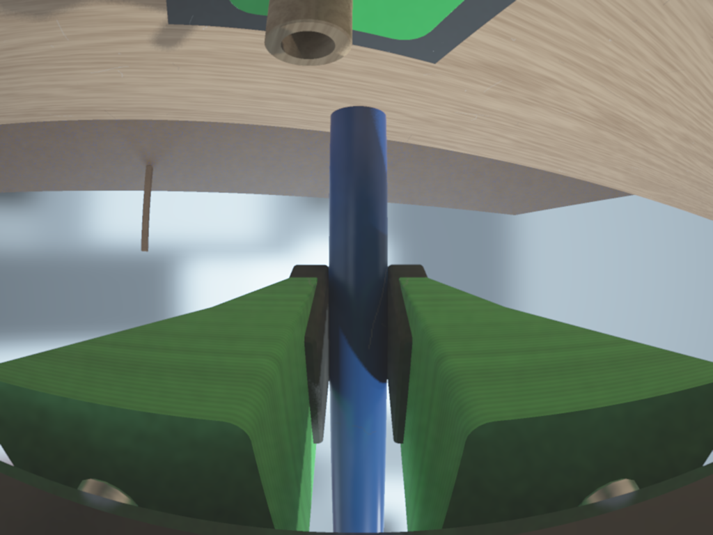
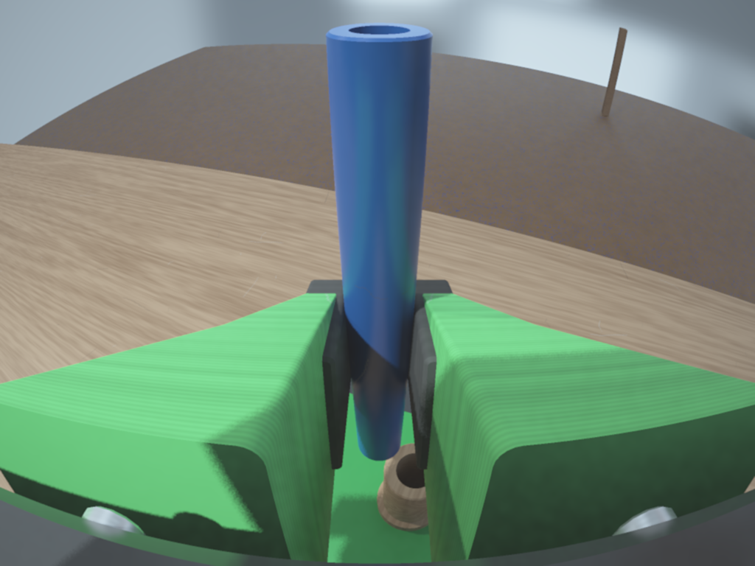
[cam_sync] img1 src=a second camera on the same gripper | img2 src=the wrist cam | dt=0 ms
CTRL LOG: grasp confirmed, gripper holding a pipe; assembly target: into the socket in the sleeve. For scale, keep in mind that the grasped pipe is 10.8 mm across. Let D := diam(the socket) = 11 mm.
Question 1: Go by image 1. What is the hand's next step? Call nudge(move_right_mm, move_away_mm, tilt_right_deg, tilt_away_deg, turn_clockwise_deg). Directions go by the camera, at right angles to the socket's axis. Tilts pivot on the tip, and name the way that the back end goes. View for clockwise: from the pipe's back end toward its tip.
nudge(-10.3, -1.6, 0, 0, 0)
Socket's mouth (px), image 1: (308, 45)
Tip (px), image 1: (358, 117)
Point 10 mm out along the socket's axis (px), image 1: (305, 88)
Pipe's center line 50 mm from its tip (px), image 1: (358, 379)
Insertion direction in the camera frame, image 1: [0.00, -1.00, 0.02]
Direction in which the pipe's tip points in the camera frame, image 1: [0.00, -1.00, 0.02]
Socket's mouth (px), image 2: (415, 470)
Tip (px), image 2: (379, 441)
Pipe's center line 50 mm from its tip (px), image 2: (379, 306)
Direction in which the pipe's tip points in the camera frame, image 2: [0.00, 0.73, 0.69]
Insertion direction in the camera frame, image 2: [0.00, 0.73, 0.69]
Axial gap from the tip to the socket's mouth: 15.5 mm
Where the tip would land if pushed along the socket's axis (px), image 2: (379, 463)
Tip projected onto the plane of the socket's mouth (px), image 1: (358, 50)
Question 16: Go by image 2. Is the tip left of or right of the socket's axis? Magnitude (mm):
Left, 10.3 mm
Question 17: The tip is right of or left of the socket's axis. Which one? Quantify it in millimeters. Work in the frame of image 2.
Left, 10.3 mm
